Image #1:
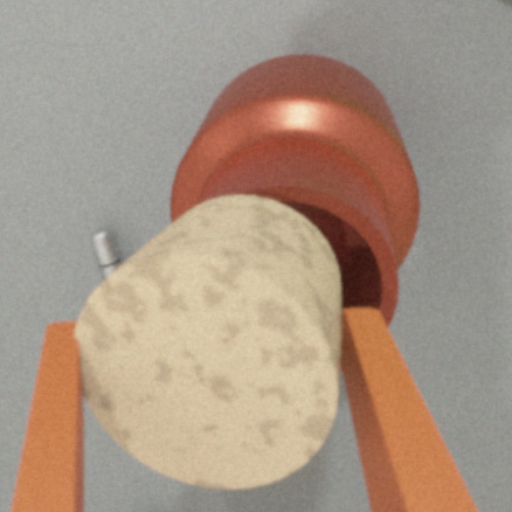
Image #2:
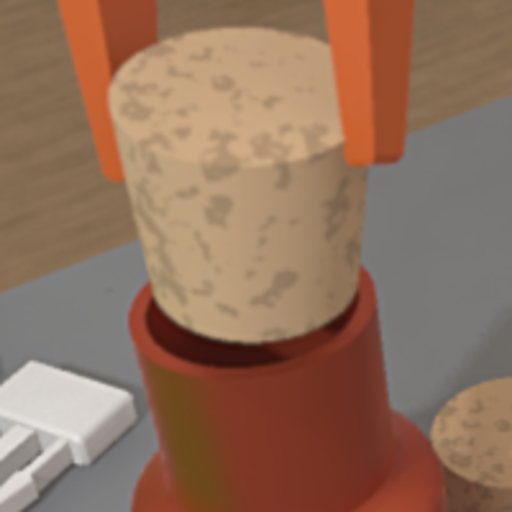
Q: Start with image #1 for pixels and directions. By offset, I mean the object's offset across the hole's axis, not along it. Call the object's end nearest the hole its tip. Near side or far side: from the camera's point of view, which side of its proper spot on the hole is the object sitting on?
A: Near side
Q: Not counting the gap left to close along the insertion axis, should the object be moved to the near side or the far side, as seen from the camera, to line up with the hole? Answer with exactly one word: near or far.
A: far
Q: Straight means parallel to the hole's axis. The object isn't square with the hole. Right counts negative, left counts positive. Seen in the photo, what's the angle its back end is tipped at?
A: 7°
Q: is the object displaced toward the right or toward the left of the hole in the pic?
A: toward the left
